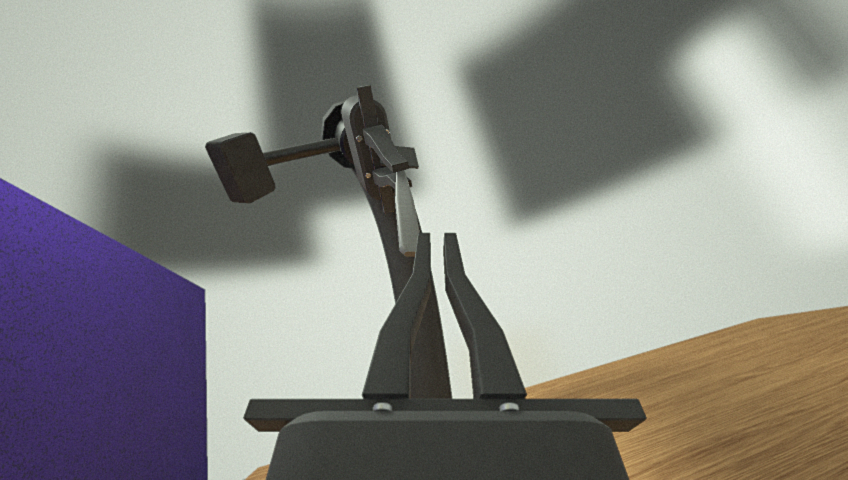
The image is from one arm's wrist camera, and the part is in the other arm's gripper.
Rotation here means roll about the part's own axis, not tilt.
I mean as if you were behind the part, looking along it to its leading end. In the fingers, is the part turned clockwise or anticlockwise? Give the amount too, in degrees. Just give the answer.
15.0 deg anticlockwise
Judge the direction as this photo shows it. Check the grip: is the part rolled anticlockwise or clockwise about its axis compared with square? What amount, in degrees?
15.0 deg clockwise
